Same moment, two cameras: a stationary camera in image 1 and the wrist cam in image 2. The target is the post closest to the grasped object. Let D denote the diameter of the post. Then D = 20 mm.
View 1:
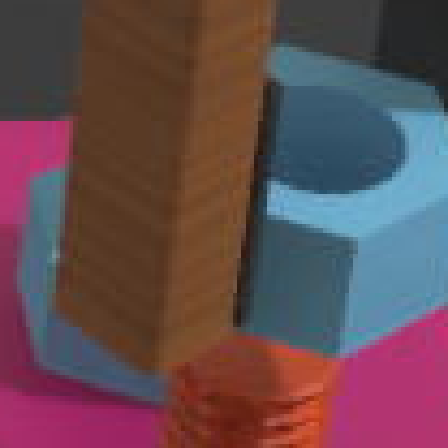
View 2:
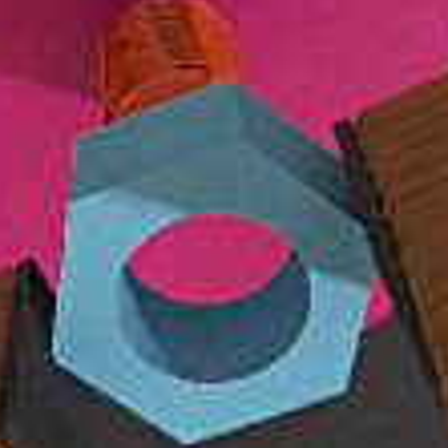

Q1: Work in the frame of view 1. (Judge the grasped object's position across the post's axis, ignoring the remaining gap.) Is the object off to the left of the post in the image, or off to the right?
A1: It's off to the right.
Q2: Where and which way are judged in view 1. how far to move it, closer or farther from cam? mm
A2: farther, 2 mm
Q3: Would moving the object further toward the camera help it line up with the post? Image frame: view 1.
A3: No
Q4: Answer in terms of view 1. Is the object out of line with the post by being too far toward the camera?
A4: Yes
